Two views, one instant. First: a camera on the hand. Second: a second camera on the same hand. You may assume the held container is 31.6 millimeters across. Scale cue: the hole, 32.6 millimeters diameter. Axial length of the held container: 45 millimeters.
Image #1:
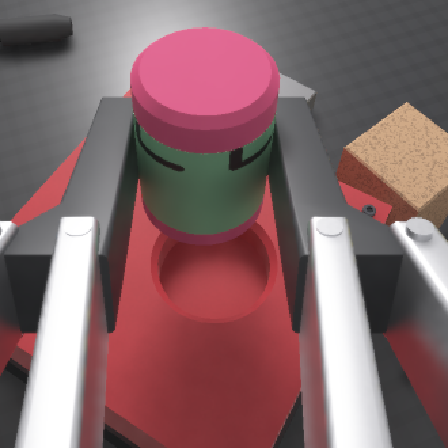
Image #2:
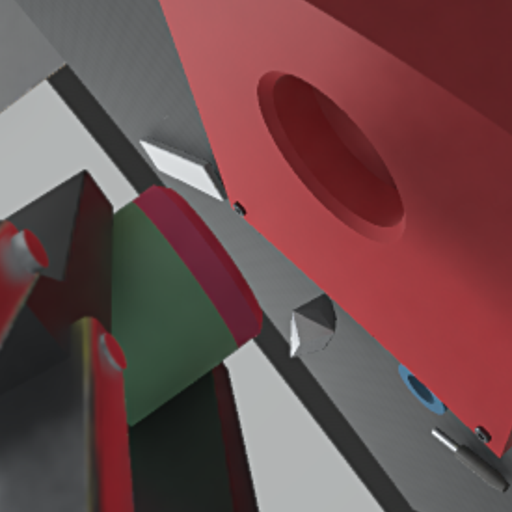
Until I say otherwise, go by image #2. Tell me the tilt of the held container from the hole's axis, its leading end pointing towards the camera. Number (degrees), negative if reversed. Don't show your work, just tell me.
5
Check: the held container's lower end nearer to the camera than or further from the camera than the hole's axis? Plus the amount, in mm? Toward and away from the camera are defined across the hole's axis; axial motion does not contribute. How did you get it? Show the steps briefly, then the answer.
Image #2: leading end at (215, 253), hole at (328, 159)
Image #1: leading end at (202, 198), hole at (213, 261)
Let g be the gap along the axis, d the offset away from image #2's camera, and s the offset downward in image #2
s ≈ 0.1 mm
In image #2 it looks 25.4 mm out along the axis: 0.93 g + 0.37 d = 25.4
In image #1 it looks 16.3 mm out along the axis: 0.44 g + 0.79 d - 0.43 s = 16.3
Solving: g = 24.5 mm, d = 7.0 mm
So: further, 7.0 mm
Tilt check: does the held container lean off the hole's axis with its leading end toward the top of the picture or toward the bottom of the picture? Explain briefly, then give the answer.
Leading end at (215, 253)
20 mm back along its center line: (121, 320)
If it were straight, that would be at (125, 325)
The difference has a component of 6.4 px toward the top of the picture
At about 5.82 px/mm, that's 6.4 / 5.82 = 1.1 mm
Its rear end leans asin(1.1 / 20) = 3° that way, so its leading end points toward the bottom of the picture
So: down
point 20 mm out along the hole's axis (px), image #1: (214, 227)
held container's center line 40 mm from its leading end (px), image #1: (204, 85)
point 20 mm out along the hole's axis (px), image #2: (241, 230)
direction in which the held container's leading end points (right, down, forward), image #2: [0.81, -0.58, 0.01]
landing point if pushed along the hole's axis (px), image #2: (317, 169)
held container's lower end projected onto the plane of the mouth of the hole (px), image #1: (202, 242)
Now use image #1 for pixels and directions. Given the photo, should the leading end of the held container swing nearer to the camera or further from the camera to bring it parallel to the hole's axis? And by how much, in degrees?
further, 5 degrees
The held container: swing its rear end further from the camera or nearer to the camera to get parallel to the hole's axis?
nearer
